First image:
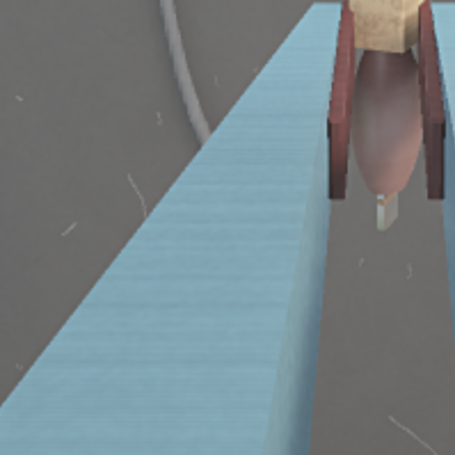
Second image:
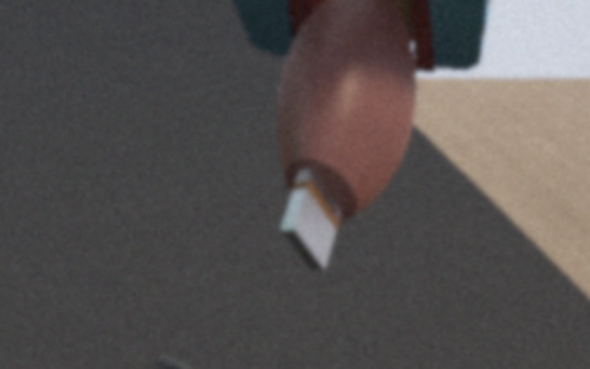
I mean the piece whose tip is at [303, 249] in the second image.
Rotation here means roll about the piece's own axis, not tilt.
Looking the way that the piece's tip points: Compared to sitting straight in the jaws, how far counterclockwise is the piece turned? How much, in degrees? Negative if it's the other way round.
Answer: -23
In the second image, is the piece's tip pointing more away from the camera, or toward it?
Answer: Toward
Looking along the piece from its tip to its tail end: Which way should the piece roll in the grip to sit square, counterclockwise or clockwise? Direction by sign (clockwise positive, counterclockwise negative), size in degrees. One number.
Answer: 23
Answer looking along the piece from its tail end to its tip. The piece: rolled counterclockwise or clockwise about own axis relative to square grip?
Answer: Clockwise
